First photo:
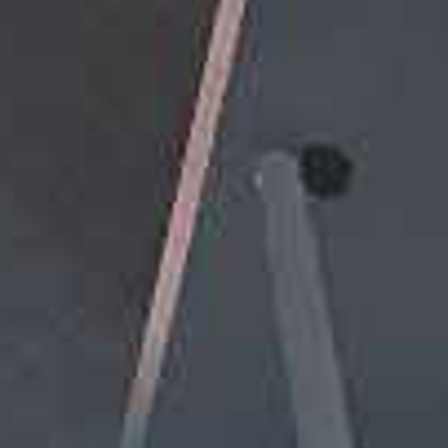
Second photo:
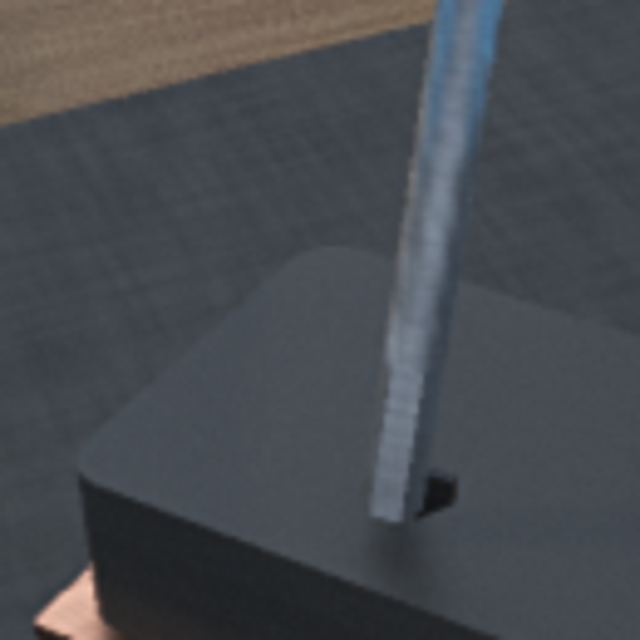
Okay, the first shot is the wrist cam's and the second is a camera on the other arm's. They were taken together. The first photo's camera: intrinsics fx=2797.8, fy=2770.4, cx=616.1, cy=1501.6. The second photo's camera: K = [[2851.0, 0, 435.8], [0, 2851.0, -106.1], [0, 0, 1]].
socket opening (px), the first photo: (323, 172)
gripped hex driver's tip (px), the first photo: (277, 169)
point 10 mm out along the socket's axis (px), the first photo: (316, 222)
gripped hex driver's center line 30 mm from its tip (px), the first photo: (316, 393)
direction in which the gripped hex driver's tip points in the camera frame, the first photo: [-0.16, -0.81, 0.56]
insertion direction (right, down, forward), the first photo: [-0.02, -0.72, 0.70]
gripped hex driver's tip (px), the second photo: (391, 507)
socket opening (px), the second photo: (418, 490)
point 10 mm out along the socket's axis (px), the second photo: (409, 352)
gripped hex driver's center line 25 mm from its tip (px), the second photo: (450, 121)
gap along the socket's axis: 1 mm
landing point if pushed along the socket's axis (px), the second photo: (392, 526)
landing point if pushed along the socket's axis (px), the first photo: (278, 162)
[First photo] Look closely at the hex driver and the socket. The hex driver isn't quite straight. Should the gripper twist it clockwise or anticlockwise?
clockwise
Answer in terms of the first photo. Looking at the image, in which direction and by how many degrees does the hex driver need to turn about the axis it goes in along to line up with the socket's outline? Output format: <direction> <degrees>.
clockwise 19
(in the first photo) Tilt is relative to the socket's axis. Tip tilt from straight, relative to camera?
7° toward the camera.
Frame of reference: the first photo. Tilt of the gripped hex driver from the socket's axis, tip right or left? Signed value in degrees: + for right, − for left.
-10
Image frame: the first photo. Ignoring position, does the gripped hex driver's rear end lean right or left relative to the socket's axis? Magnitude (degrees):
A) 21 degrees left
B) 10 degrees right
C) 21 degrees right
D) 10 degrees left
B
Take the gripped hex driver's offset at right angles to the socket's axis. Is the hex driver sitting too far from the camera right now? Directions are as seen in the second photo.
No
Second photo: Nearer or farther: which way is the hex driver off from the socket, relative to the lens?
Nearer
